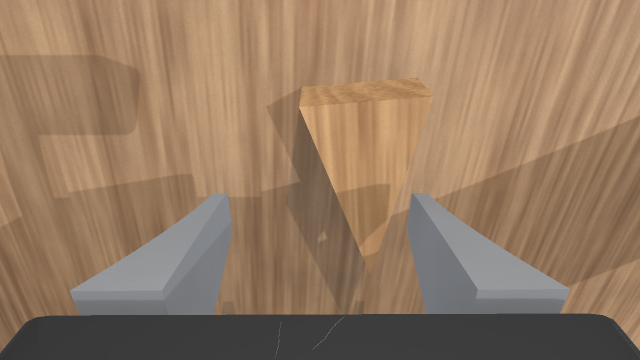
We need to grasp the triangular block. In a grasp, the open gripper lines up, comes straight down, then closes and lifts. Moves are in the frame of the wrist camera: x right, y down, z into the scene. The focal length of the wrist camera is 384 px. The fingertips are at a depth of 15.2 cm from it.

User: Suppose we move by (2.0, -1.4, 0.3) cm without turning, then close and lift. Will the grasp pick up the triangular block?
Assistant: No
